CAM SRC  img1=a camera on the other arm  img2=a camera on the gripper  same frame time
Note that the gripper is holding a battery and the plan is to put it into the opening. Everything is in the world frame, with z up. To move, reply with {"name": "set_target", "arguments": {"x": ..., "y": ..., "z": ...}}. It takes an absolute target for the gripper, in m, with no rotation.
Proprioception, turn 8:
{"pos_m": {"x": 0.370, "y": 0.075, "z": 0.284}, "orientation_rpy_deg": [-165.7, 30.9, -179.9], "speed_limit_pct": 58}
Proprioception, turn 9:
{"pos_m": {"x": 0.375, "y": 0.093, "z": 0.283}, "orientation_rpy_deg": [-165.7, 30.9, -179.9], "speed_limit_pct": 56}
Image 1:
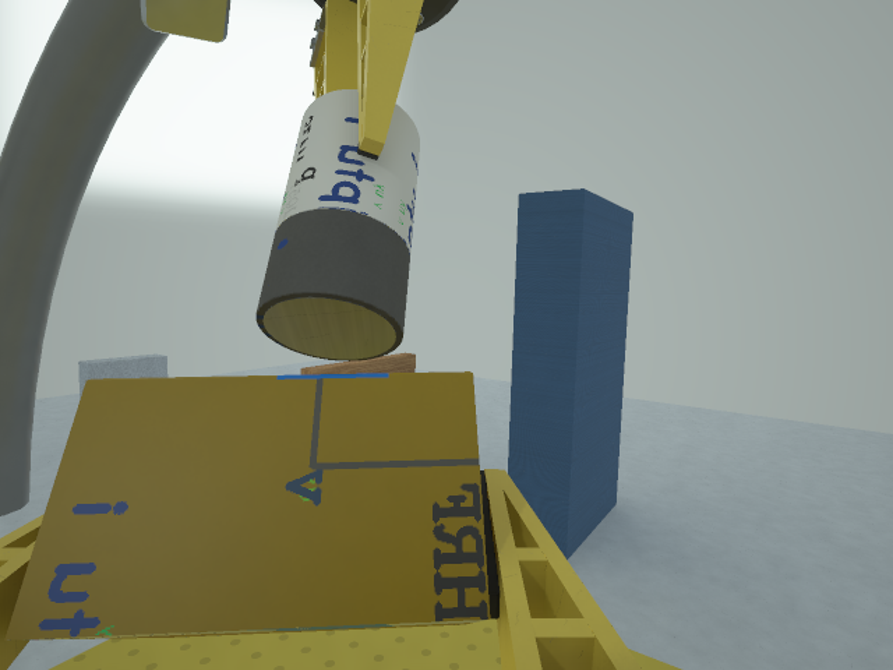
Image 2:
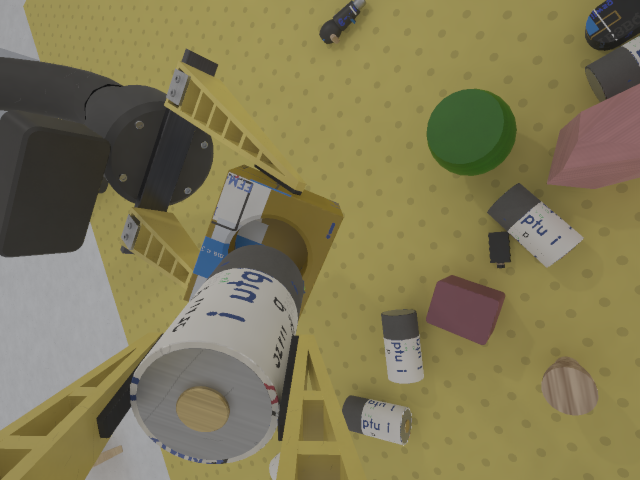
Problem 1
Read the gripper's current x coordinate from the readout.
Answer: 0.375 m
